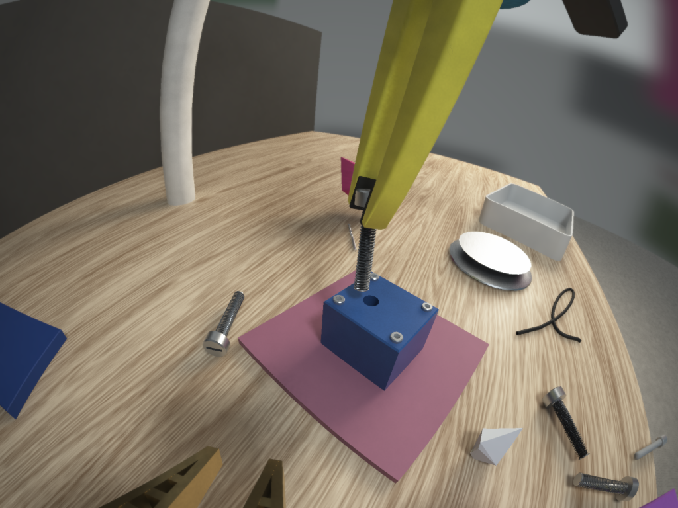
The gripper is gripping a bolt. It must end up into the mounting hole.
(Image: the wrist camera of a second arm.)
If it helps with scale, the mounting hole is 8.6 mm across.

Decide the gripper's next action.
Swing the bolt's tail end 3° right and 13° towards the camera, pivoting on its tip. Shift the bolt 6 mm right and 1 mm away from the camera. Then push it straight in.
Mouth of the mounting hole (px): [371, 300]
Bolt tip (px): [361, 288]
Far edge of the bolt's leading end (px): [362, 285]
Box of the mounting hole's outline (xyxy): [362, 295, 379, 306]
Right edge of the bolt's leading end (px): [368, 289]
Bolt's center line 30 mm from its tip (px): [368, 230]
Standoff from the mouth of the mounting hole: 8 mm
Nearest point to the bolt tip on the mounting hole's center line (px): [373, 289]
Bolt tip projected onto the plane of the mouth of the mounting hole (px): [359, 300]
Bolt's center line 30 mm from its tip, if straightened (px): [370, 236]
